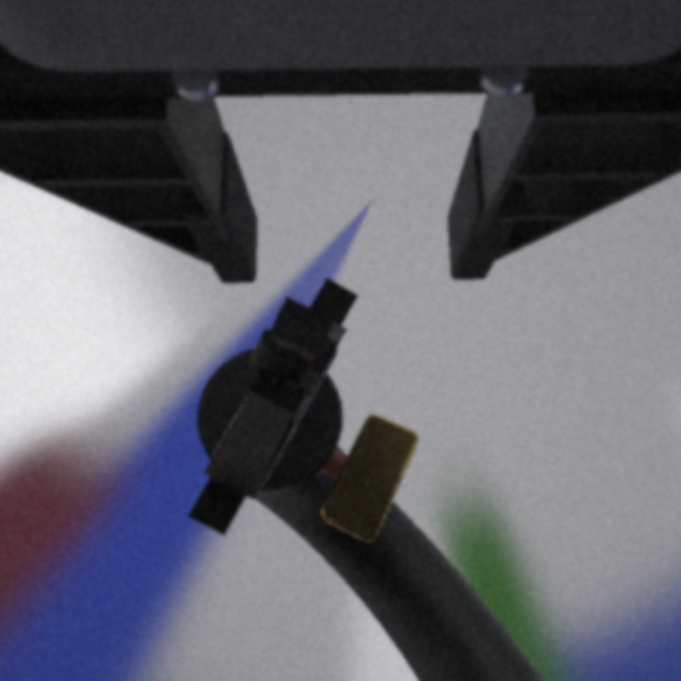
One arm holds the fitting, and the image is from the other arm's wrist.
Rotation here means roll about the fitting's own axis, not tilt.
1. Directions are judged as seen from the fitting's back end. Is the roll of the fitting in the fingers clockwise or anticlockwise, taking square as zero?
Clockwise
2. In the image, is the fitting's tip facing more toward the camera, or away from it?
Toward
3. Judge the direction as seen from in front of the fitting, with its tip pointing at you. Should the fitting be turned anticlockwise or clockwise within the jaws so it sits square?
Clockwise
